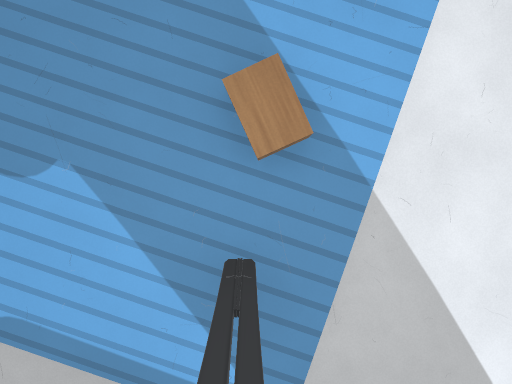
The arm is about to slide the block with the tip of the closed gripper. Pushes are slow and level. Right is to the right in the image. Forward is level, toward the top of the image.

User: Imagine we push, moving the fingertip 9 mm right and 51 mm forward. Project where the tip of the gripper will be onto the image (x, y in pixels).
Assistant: (260, 143)

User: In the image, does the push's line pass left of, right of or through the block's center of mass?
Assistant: Through it

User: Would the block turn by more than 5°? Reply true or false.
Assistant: false
